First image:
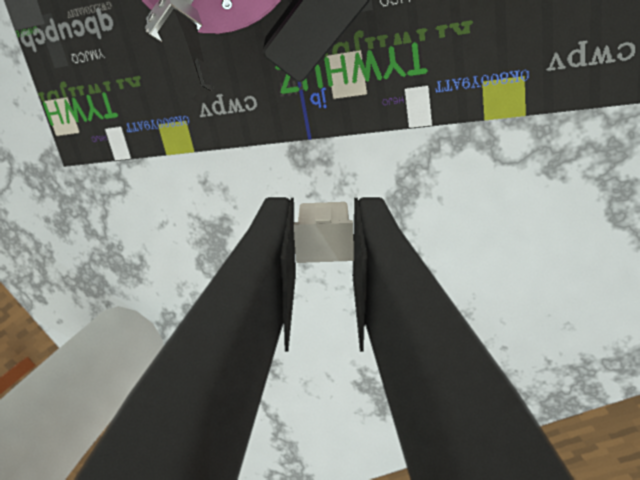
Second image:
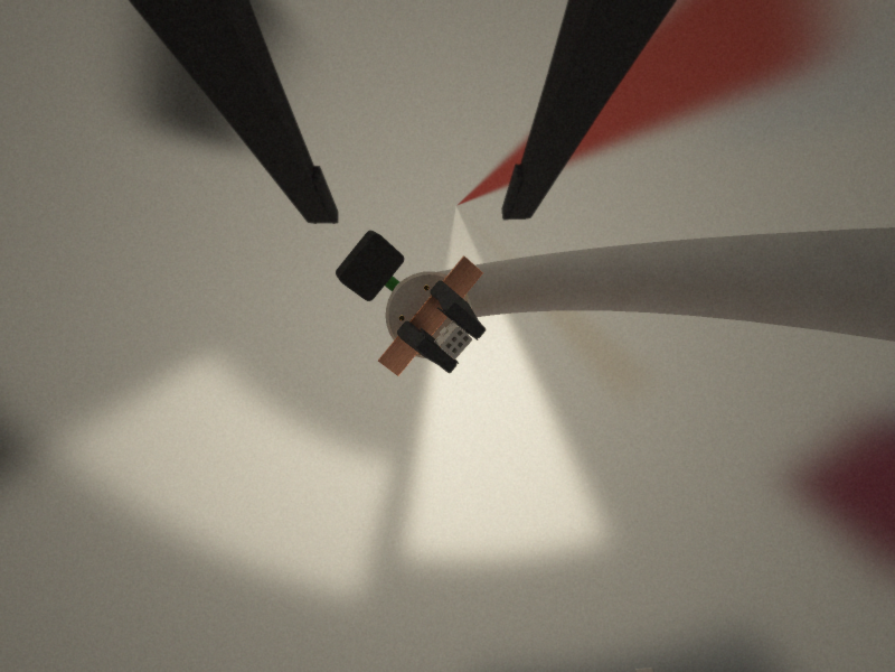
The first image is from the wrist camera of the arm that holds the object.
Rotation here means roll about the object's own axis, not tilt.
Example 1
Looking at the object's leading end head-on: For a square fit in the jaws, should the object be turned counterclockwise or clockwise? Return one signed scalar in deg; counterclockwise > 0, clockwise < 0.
2

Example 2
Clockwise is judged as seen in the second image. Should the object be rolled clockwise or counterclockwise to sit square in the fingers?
Counterclockwise
